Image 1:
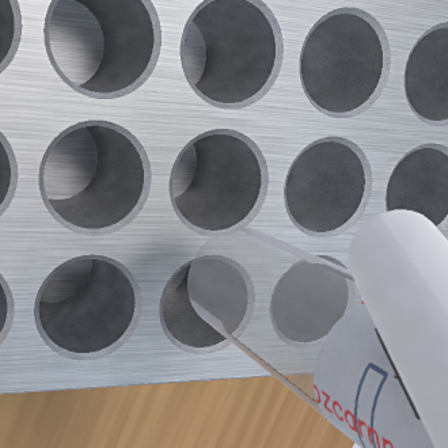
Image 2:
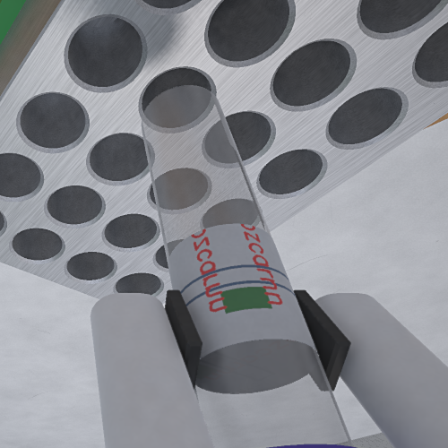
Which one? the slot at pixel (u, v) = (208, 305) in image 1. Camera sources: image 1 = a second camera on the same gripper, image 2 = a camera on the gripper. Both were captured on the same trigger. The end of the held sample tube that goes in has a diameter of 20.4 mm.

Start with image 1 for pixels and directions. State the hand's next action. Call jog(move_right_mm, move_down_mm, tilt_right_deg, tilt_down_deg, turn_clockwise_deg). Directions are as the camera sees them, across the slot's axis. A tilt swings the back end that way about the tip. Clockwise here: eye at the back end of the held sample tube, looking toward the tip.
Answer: jog(7.4, 15.9, 0, 0, 0)
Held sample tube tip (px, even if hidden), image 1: (234, 277)
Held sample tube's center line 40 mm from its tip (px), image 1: (350, 348)
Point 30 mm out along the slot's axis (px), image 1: (265, 348)
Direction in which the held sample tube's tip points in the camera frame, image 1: [-0.35, -0.27, 0.90]
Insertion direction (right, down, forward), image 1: [-0.35, -0.27, 0.90]
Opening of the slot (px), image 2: (105, 56)
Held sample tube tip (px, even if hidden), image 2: (179, 117)
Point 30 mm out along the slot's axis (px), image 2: (113, 114)
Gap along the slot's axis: 30 mm
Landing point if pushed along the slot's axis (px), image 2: (162, 58)
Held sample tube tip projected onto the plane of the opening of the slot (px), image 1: (179, 243)
